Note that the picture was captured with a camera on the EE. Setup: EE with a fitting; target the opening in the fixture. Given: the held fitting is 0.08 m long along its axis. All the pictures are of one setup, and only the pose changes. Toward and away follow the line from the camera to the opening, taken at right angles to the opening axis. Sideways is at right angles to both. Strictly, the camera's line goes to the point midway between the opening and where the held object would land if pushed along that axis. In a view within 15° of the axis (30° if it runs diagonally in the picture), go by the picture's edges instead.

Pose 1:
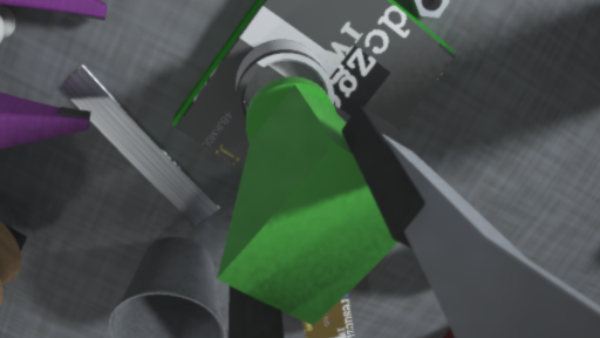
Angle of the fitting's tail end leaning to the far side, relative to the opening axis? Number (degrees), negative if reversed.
0.0

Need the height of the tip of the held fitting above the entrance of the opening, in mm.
13.8

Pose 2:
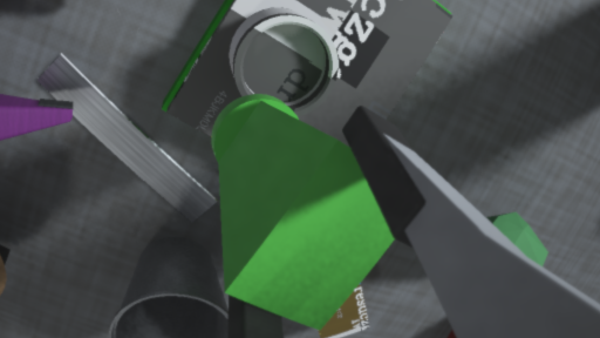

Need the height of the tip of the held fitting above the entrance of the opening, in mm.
3.9
